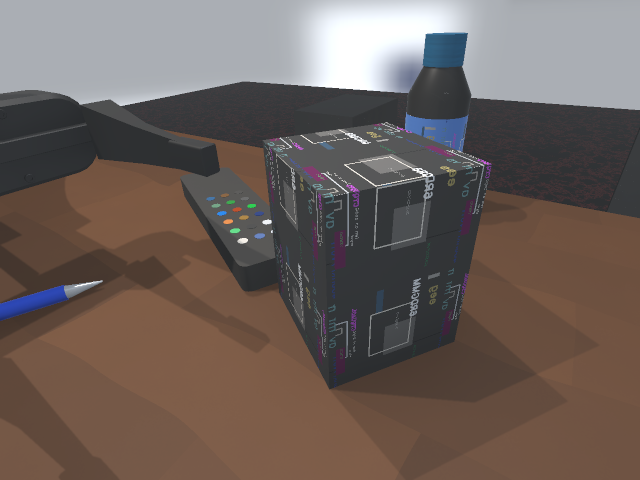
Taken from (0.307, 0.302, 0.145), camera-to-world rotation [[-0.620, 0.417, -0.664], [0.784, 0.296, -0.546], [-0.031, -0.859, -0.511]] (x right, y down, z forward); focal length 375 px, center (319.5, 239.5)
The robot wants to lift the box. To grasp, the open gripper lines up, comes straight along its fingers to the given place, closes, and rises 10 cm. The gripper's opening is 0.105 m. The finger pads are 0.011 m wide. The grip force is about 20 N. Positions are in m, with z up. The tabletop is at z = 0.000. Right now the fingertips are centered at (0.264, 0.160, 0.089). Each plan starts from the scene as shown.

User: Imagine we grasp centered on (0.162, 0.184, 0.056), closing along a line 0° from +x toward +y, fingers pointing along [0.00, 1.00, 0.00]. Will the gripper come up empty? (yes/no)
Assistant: yes

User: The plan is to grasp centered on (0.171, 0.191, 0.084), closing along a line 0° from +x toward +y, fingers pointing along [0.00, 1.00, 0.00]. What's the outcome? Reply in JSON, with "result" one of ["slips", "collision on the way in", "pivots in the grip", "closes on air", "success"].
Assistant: {"result": "slips"}
